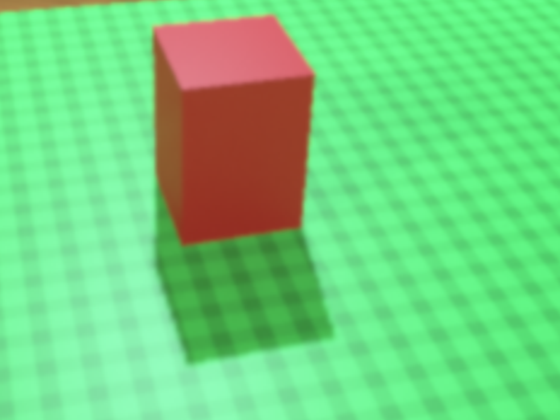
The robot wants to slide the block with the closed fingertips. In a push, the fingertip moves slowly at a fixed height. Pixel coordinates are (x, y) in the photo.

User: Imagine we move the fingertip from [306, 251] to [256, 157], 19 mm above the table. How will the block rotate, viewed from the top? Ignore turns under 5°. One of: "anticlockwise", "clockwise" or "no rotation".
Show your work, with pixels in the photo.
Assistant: In the photo, it goes mostly up.
The center of mass is at [228, 128]. Projected to the push's height, it's at [227, 153].
The push's line passes right of the center of mass.
Pushing up, right of the center of mass, turns it counterclockwise.
Answer: anticlockwise
